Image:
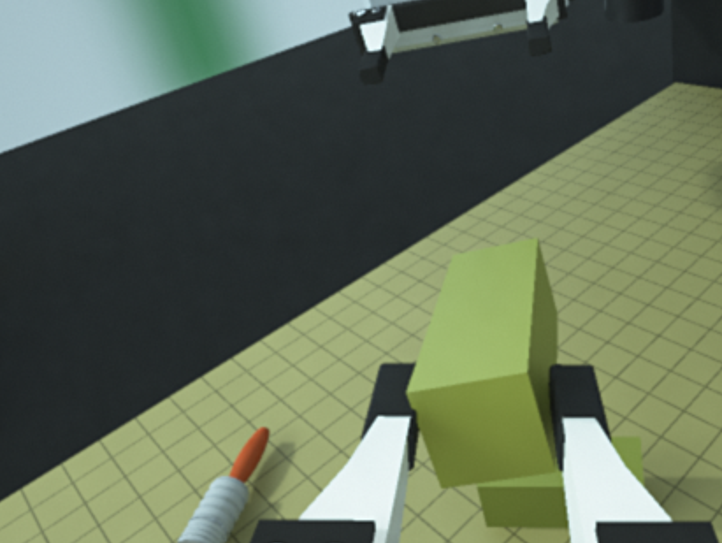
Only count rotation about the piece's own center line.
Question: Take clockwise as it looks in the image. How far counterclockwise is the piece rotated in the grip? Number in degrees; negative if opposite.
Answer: 15
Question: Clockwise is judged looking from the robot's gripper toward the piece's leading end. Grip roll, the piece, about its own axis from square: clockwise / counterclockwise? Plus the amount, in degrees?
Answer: counterclockwise, 15°
